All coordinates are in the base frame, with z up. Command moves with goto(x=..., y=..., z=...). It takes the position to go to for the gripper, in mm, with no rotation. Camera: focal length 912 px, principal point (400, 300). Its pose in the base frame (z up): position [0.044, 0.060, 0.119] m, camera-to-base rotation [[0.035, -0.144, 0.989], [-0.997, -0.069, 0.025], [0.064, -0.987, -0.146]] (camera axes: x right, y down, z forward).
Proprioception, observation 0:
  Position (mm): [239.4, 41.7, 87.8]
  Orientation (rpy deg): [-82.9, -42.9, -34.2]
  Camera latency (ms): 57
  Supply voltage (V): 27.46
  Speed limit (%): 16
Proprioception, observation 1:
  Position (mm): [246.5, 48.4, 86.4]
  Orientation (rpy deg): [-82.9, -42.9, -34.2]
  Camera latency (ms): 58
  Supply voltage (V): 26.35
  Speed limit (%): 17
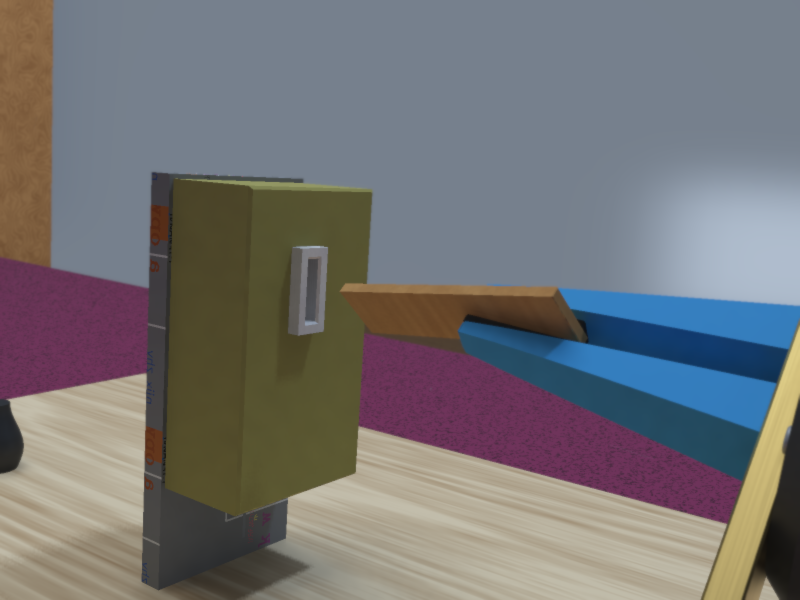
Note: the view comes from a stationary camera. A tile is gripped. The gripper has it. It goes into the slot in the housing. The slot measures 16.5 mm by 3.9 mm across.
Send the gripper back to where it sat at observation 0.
goto(x=239.4, y=41.7, z=87.8)
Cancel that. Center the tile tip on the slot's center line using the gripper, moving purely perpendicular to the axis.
goto(x=243.6, y=50.4, z=89.4)
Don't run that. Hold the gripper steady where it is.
goto(x=246.5, y=48.4, z=86.4)
